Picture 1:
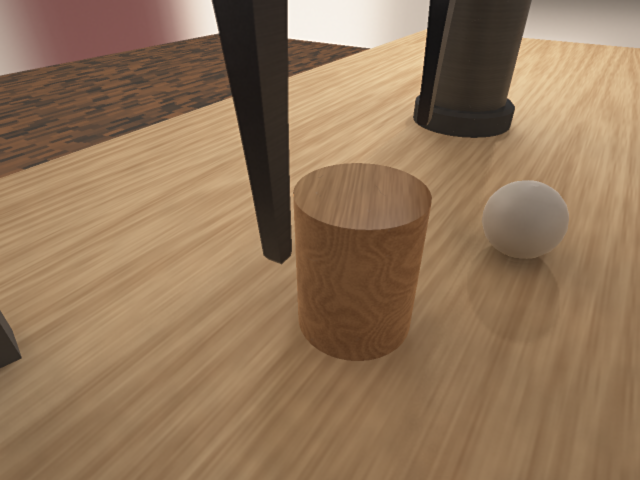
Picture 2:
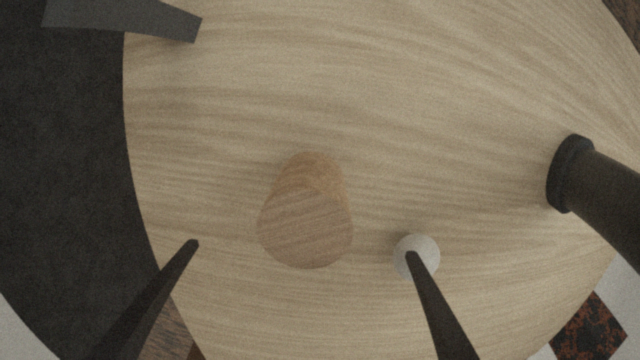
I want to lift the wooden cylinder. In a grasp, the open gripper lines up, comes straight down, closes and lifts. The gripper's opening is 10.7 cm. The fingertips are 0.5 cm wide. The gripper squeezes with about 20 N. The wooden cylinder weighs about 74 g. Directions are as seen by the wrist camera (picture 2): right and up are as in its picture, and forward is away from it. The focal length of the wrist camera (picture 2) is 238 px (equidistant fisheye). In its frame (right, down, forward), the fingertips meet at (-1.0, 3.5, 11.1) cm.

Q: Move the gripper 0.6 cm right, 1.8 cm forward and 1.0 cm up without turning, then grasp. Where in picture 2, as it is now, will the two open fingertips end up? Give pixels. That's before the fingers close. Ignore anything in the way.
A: (220, 218) and (405, 226)

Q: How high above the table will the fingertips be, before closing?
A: 5.2 cm

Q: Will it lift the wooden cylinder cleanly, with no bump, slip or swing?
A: Yes.

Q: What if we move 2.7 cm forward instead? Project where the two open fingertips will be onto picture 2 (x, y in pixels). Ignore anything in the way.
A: (218, 232) and (390, 240)

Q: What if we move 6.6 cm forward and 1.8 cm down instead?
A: (239, 243) and (375, 250)

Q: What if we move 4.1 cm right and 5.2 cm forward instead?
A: (287, 226) and (431, 229)

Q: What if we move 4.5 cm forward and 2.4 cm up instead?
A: (227, 192) and (384, 199)
